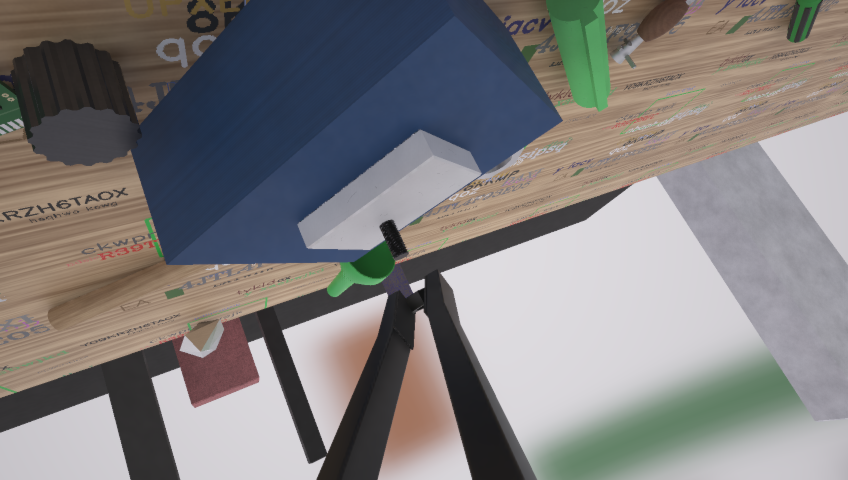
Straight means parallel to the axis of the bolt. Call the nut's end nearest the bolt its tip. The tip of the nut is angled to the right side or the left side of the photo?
It is angled to the left side.

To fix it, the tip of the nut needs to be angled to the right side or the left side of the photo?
It needs to be angled to the right side.

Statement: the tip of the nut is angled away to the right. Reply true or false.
false
